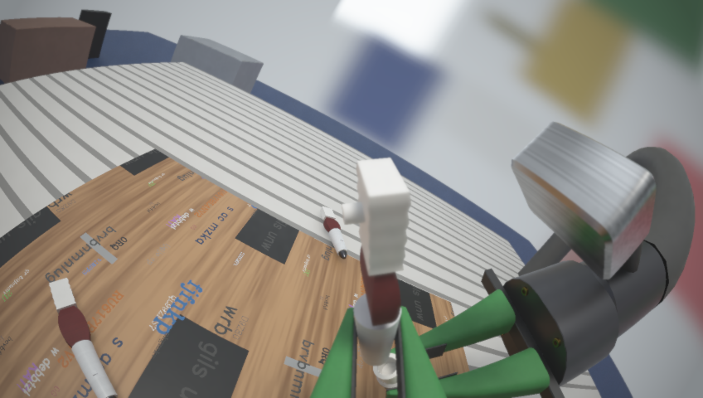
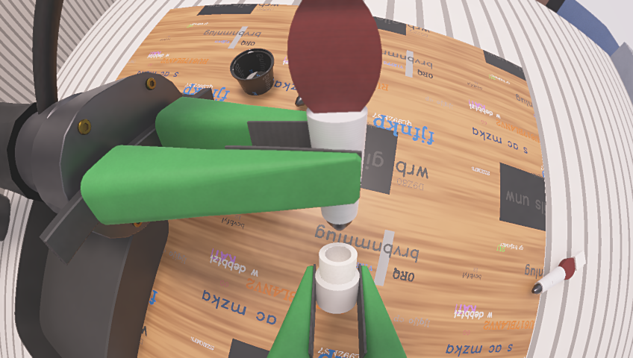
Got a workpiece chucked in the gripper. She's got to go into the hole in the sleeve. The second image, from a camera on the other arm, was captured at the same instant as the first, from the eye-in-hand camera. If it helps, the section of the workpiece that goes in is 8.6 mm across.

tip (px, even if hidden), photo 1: (374, 360)
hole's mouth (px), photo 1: (387, 366)
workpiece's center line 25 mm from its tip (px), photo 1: (376, 333)
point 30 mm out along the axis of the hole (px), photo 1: (365, 339)
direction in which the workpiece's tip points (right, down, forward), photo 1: [0.05, 0.82, 0.57]
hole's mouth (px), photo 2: (338, 253)
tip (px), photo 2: (339, 226)
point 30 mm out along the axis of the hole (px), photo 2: (339, 167)
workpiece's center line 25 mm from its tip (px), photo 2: (338, 163)
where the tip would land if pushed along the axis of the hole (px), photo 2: (338, 248)
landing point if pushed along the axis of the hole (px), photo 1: (380, 367)
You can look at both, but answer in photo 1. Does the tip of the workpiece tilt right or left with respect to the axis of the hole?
left
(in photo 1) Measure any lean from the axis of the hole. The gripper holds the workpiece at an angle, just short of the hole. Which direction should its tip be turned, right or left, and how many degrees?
Right, 18 degrees
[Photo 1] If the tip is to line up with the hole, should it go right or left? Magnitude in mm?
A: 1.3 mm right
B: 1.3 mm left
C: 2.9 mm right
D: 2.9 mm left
C
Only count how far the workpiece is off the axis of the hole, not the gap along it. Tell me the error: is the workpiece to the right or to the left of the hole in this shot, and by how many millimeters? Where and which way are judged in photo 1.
To the left, 2.9 millimeters
